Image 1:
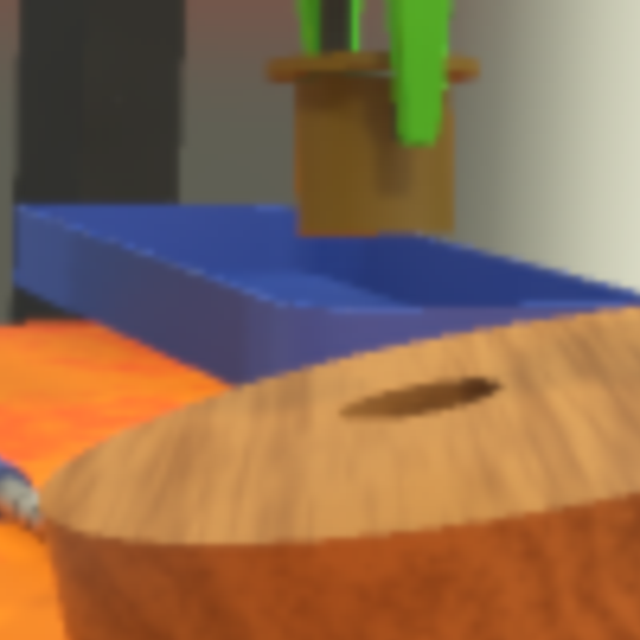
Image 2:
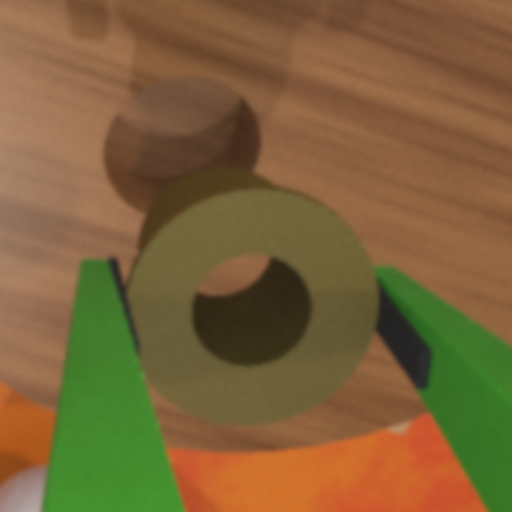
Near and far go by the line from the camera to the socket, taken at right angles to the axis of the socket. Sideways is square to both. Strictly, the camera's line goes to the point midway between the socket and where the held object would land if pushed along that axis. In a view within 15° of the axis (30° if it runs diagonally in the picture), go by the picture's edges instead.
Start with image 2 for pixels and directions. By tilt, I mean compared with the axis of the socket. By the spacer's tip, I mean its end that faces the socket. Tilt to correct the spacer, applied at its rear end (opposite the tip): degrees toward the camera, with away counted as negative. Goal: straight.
-11°
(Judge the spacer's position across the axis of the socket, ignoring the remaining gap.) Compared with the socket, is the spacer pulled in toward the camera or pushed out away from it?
Pushed out
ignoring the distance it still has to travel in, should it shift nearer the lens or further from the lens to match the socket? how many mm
nearer the lens, 2.5 mm
